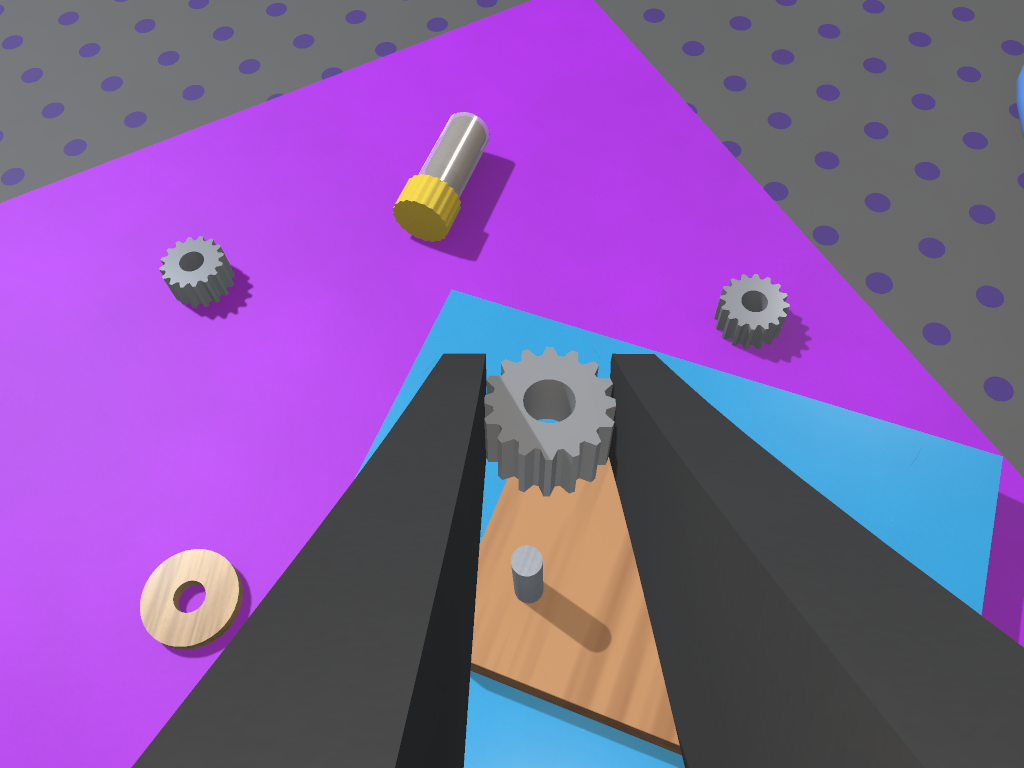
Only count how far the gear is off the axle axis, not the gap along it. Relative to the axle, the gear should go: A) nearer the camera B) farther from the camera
A
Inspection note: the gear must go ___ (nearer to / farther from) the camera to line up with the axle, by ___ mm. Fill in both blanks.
Nearer to, 2.1 mm
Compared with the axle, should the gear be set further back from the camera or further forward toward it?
Further forward
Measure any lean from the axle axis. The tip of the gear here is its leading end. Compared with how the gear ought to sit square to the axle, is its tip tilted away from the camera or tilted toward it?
Toward it
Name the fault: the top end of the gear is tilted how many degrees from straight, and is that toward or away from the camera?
6 degrees away from the camera
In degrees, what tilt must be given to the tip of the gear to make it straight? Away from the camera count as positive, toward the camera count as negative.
+6°
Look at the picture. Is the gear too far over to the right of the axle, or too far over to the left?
right
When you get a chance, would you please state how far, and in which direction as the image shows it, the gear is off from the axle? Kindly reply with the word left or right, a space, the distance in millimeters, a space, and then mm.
right 4.8 mm
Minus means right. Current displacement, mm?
-4.8 mm
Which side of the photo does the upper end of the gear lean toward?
The right.
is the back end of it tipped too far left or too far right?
right
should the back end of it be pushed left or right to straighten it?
left
